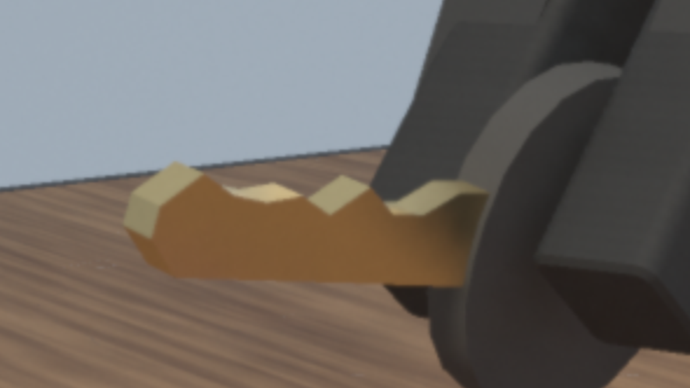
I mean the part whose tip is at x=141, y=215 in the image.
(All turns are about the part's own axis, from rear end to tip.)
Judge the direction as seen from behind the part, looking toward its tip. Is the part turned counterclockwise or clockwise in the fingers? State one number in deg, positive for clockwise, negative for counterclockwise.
-14

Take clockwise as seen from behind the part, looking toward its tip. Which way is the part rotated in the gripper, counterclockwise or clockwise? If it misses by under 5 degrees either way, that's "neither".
counterclockwise

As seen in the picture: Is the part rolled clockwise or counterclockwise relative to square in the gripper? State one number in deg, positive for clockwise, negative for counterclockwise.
+14
